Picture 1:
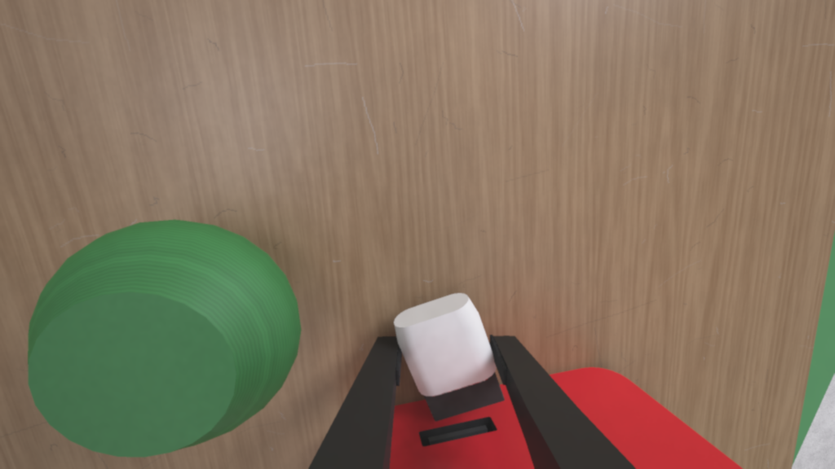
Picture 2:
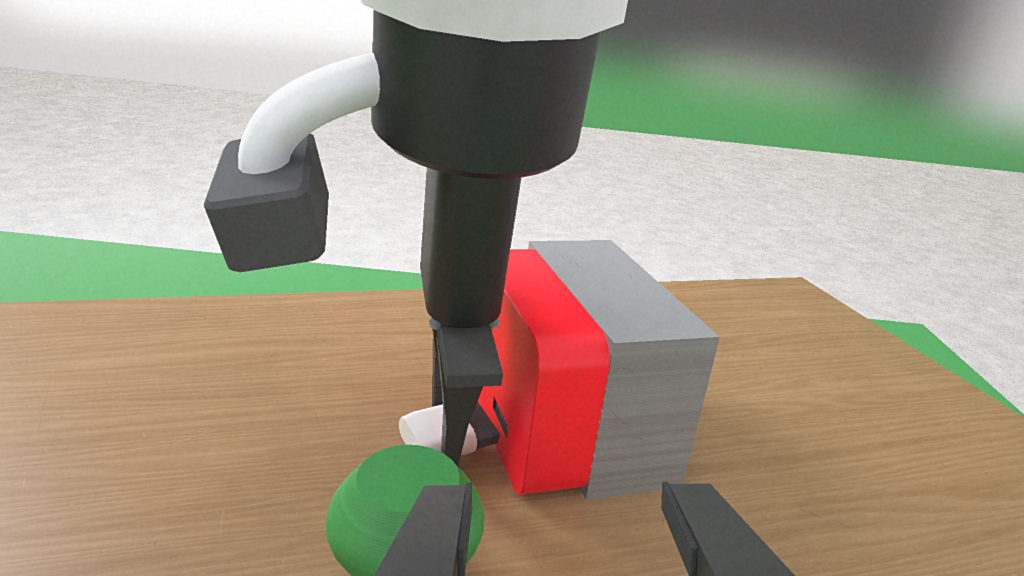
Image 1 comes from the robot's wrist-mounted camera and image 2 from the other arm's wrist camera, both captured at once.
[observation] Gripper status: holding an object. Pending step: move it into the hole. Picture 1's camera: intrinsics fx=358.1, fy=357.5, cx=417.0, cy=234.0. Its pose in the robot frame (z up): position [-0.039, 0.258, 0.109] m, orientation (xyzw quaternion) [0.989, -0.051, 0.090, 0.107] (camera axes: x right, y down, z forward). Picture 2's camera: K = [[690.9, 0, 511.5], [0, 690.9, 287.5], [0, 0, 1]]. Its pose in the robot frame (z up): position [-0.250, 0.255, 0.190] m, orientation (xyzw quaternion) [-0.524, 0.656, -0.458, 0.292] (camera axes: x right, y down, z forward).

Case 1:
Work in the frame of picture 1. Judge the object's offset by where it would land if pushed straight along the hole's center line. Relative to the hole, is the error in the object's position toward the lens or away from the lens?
Away from the lens
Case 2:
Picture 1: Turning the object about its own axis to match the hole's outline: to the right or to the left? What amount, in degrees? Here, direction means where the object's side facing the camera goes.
11° right
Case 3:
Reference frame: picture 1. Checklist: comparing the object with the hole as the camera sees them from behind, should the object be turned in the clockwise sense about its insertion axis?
No
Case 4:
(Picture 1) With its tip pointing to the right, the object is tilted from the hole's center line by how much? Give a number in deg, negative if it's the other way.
15
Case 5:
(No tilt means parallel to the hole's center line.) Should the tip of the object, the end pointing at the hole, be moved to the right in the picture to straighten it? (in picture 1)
No
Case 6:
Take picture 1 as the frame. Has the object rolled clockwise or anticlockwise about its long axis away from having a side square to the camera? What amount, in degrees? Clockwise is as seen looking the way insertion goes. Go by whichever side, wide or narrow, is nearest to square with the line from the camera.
8° clockwise
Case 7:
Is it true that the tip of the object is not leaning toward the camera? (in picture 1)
Yes
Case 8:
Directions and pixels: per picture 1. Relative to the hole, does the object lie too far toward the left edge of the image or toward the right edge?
It lies too far toward the right edge.
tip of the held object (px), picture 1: (468, 405)
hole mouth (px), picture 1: (457, 431)
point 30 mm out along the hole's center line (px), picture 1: (452, 342)
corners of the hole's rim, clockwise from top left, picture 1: (418, 431), (490, 416), (498, 430), (422, 447)
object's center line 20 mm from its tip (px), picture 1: (448, 354)
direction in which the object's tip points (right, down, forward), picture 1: [0.34, 0.90, 0.27]
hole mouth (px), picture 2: (500, 416)
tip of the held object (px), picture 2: (486, 420)
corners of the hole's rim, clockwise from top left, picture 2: (493, 395), (508, 427), (507, 439), (492, 407)
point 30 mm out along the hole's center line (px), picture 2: (430, 423)
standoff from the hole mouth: 4.2 mm
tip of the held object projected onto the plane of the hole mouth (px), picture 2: (495, 419)
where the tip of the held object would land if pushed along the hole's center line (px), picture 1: (469, 416)
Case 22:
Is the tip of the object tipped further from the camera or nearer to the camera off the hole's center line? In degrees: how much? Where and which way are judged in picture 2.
13° further
